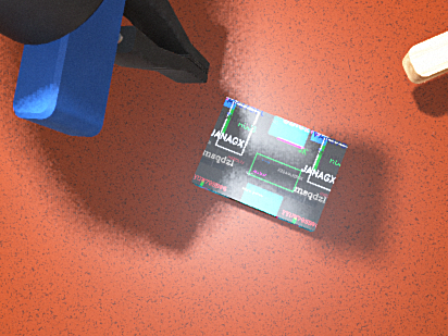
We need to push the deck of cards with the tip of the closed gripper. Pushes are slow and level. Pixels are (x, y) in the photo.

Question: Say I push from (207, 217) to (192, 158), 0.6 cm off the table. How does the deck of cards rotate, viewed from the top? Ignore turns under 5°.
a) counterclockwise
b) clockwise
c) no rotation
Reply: b

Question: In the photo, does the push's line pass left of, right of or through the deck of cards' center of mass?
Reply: Left of it

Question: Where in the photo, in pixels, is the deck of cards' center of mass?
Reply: (269, 165)

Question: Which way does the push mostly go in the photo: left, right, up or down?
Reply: up
